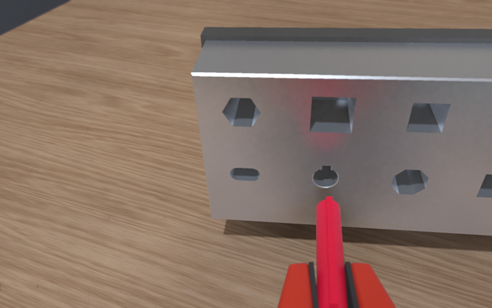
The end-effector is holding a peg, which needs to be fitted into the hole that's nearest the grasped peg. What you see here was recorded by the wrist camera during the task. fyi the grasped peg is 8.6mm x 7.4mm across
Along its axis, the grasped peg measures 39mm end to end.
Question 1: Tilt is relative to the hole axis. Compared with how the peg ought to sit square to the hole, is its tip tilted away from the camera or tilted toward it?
Away from the camera
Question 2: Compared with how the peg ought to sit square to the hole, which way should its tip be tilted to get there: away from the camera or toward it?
Toward it
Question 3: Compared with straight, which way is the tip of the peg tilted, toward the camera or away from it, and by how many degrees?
Away from the camera, 6°
